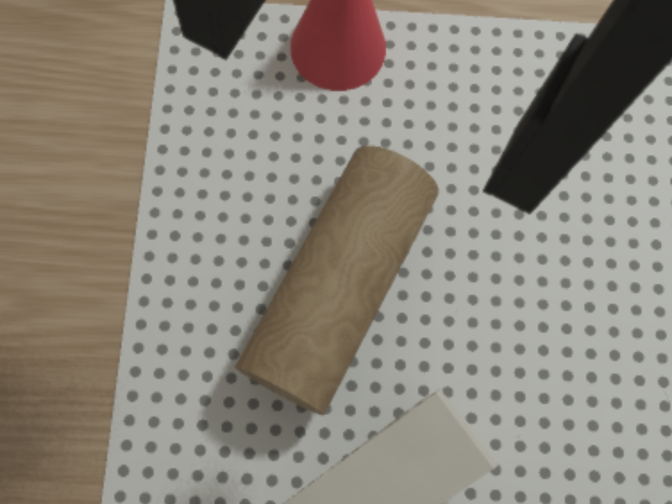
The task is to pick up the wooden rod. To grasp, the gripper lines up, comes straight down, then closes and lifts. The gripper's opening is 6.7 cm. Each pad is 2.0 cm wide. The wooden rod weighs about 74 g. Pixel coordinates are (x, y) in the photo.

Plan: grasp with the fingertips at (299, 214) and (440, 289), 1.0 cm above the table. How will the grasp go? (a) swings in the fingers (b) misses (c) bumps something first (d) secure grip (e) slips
d
